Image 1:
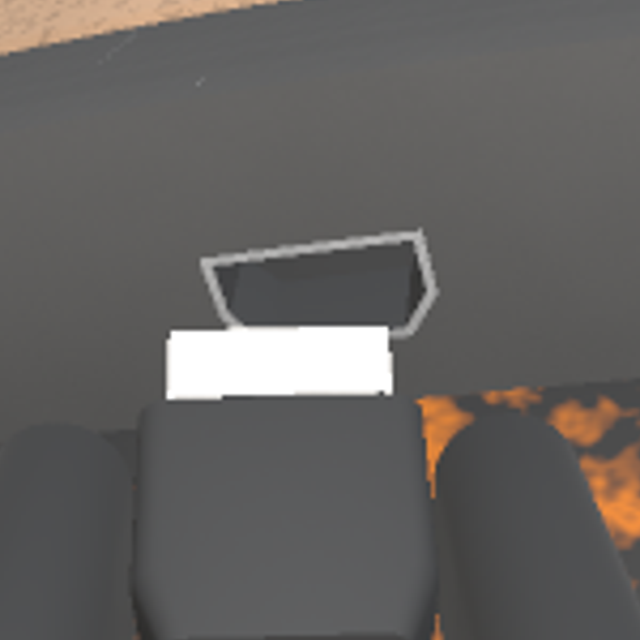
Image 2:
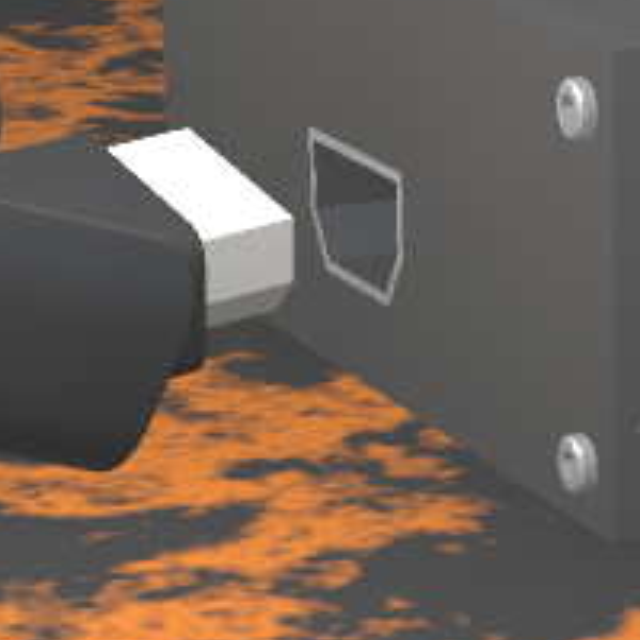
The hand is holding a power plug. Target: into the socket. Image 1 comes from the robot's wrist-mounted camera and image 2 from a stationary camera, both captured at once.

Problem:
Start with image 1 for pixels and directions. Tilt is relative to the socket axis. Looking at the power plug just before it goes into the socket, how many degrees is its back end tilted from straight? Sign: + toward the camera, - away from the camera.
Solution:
-2.5°

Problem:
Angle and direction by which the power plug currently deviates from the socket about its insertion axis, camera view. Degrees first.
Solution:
13.8° clockwise

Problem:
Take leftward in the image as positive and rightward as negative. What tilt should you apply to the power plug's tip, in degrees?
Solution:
-8.4°

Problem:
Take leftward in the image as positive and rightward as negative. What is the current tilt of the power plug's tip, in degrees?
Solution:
8.4°

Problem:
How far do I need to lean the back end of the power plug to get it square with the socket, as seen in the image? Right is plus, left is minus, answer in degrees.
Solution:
-8.4°

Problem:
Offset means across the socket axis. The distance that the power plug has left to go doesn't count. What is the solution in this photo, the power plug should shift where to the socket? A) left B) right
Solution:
B

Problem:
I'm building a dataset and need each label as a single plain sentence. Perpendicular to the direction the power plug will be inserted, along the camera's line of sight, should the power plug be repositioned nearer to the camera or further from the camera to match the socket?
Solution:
It should be repositioned nearer to the camera.

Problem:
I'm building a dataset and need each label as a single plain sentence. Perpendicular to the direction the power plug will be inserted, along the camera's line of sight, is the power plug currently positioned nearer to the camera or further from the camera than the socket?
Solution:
It is positioned further from the camera.
